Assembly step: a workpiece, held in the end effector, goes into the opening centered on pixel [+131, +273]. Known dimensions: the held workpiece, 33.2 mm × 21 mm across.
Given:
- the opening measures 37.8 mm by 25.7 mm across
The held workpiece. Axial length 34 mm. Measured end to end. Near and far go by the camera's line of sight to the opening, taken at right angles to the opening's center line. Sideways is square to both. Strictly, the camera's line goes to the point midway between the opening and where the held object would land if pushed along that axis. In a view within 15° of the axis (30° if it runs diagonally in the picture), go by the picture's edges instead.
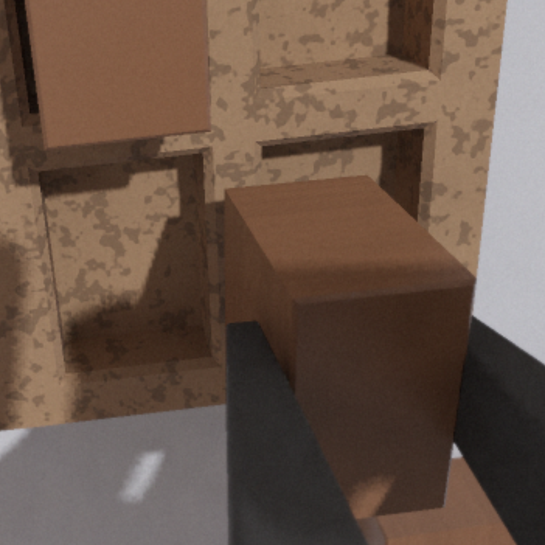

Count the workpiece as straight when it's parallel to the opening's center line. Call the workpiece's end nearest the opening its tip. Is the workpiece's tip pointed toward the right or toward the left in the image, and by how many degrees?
Toward the left, 2°
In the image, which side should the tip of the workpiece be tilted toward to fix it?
Right
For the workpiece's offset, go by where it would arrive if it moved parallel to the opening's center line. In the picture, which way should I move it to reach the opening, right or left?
left
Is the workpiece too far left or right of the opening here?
right
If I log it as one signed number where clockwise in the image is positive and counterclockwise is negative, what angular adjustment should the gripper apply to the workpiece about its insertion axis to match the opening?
-2°
